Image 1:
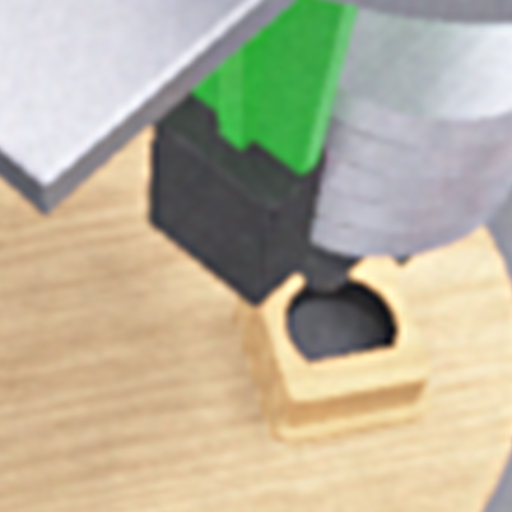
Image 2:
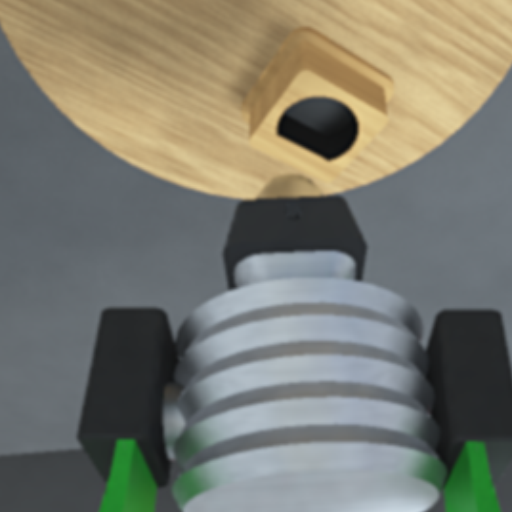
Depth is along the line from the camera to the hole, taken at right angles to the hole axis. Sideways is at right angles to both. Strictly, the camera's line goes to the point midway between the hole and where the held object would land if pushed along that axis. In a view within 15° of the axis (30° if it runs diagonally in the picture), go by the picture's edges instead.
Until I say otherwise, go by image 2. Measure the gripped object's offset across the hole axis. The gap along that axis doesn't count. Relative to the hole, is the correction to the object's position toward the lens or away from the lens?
Away from the lens
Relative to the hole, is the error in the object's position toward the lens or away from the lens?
Toward the lens
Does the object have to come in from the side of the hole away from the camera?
No
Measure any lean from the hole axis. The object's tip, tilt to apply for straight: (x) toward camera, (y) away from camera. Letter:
y
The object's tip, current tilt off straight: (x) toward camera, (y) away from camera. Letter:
x
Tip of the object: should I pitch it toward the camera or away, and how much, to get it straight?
Away, 3.7°
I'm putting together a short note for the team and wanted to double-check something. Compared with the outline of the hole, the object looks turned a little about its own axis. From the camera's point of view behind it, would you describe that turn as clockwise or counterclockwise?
Counterclockwise
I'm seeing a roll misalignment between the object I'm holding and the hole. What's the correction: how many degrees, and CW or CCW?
33.5° CW
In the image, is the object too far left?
Yes
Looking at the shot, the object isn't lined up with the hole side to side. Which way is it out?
Left
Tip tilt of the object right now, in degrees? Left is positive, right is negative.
+2.4°
